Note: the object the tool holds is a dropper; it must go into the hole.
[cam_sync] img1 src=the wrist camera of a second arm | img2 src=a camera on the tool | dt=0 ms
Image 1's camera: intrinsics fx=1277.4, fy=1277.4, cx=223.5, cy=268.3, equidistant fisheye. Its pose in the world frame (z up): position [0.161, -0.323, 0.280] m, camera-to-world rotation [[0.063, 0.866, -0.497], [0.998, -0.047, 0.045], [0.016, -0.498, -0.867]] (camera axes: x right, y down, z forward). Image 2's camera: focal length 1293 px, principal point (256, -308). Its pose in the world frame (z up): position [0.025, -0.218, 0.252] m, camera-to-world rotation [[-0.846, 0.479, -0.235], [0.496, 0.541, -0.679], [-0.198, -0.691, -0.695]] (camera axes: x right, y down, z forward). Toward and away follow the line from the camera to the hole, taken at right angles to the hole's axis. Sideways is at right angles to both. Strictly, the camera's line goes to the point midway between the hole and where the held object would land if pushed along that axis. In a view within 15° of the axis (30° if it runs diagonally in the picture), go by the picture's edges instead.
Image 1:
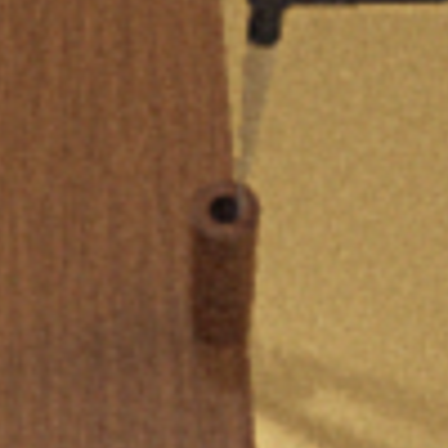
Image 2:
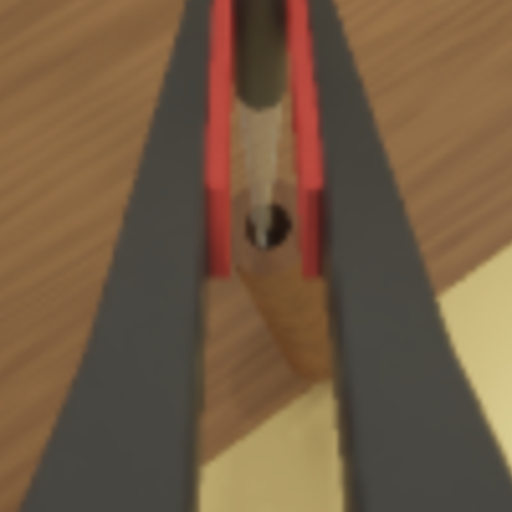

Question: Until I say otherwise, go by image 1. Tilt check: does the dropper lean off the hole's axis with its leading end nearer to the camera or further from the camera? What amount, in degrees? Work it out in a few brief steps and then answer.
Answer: Leading end at (237, 216)
50 mm back along its center line: (264, 32)
If it were straight, that would be at (244, 66)
The difference has a component of 38.2 px further from the camera
At about 4.23 px/mm, that's 38.2 / 4.23 = 9.0 mm
Its upper end leans asin(9.0 / 50) = 10° that way, so its leading end points nearer to the camera
Answer: nearer, 10°
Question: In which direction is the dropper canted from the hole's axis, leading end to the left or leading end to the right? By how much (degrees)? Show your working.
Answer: Leading end at (237, 216)
50 mm back along its center line: (264, 32)
If it were straight, that would be at (244, 66)
The difference has a component of 18.5 px to the right
At about 5.53 px/mm, that's 18.5 / 5.53 = 3.3 mm
Its upper end leans asin(3.3 / 50) = 4° that way, so its leading end points to the left
Answer: left, 4°
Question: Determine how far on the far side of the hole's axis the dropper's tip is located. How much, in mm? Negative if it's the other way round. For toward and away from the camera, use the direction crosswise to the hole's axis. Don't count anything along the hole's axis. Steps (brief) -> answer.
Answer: Image 1: leading end at (237, 216), hole at (225, 209)
Image 2: leading end at (261, 244), hole at (268, 225)
Let g be the gap along the axis, d the offset away from image 1's camera, and s the offset to the right in image 1
s ≈ 2.6 mm
In image 1 it looks -1.3 mm out along the axis: 0.54 g + 0.84 d - 0.01 s = -1.3
In image 2 it looks -2.2 mm across the axis (right is positive): 1.0 d = -2.2
Solving: g = 1.1 mm, d = -2.2 mm
Answer: -2.2
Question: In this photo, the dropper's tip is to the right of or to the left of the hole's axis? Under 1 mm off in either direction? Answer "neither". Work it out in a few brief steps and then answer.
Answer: Leading end at (237, 216), hole at (225, 209)
Gap along the axis ≈ 1.0 mm
Pushed straight in, it lands at (237, 218)
Its miss has a component of 12.5 px to the right
Scale that way ≈ 4.72 px/mm
Offset = 12.5 / 4.72 = 2.6 mm
Answer: right
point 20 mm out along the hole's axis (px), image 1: (227, 155)
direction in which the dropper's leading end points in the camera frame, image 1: [-0.09, 0.64, 0.76]
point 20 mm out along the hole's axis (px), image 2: (242, 171)
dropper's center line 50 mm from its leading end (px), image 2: (260, 83)
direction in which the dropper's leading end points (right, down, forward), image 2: [0.01, 0.72, 0.70]
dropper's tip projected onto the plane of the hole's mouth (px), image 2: (262, 247)
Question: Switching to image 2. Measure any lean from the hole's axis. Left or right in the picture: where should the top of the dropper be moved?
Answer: Left
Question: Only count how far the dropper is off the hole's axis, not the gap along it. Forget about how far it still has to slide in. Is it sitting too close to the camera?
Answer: Yes
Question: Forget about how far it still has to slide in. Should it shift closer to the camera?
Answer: No
